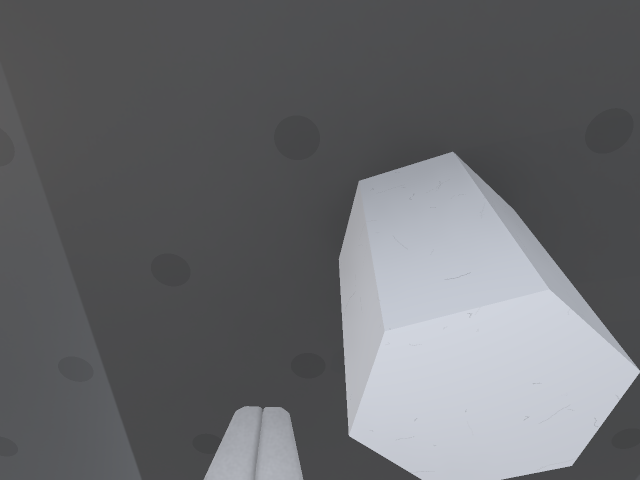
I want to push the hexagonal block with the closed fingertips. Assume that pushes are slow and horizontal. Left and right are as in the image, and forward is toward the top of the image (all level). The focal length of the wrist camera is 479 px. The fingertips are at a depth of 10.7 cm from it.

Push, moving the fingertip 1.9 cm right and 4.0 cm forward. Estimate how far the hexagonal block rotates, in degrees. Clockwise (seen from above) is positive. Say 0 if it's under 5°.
19

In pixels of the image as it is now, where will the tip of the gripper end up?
(353, 263)

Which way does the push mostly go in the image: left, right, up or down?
up

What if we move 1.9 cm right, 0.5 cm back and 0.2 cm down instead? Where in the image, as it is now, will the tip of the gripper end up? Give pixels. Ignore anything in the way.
(347, 425)
